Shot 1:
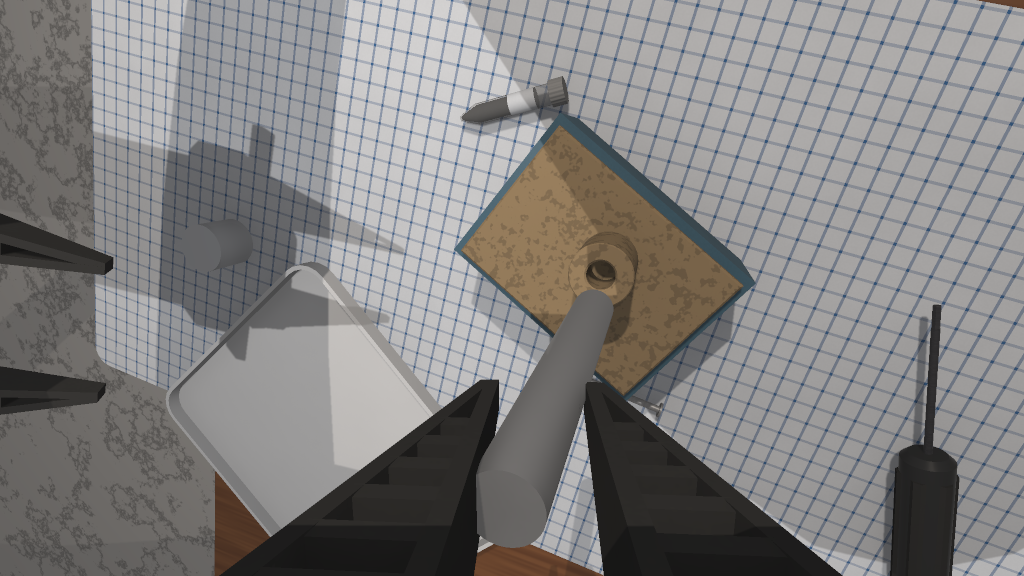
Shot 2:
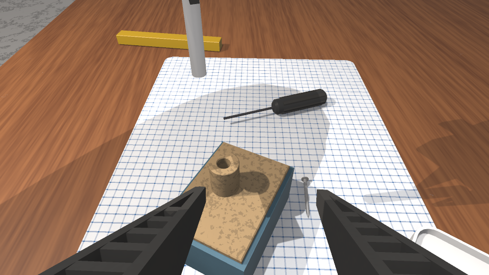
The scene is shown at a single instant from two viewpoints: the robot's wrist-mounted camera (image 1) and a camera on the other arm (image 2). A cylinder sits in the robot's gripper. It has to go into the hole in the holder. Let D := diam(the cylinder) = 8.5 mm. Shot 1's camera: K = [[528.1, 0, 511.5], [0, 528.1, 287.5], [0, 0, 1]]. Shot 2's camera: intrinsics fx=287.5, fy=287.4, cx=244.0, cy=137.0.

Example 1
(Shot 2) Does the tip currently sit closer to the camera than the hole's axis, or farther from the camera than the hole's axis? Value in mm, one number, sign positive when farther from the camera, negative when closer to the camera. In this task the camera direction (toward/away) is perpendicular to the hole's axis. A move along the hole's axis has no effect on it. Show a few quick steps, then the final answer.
Shot 2: tip at (199, 73), hole at (223, 162)
Shot 1: tip at (593, 308), hole at (600, 275)
Let g be the gap along the axis, d the offset away from shot 2's camera, and s the offset to the right in shot 2
s ≈ -11.0 mm
In shot 2 it looks 52.8 mm out along the axis: 0.66 g + 0.75 d + 0.03 s = 52.8
In shot 1 it looks 1.8 mm across the axis (right is positive): 0.95 d + 0.32 s = 1.8
Solving: g = 74.1 mm, d = 5.6 mm
=> +5.6
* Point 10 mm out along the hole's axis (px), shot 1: (597, 282)
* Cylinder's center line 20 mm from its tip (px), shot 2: (195, 41)
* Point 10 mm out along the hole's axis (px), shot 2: (223, 153)
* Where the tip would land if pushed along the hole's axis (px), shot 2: (208, 158)
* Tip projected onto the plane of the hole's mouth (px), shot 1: (620, 247)
